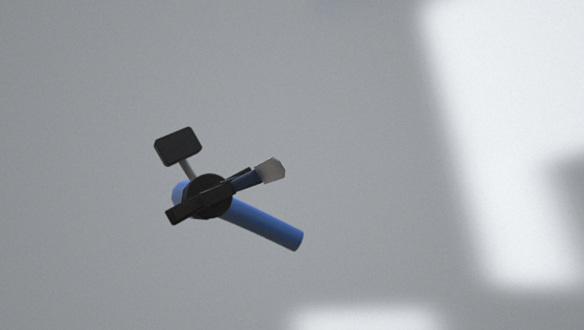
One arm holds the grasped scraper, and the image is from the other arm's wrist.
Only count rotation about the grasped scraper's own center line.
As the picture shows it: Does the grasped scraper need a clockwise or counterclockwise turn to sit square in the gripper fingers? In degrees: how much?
Clockwise, 4°

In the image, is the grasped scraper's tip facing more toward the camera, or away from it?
Toward

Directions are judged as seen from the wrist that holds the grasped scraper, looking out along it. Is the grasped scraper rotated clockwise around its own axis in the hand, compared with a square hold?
Yes

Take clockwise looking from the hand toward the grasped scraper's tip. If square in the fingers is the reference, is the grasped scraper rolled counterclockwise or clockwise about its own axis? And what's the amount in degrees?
Clockwise, 4°
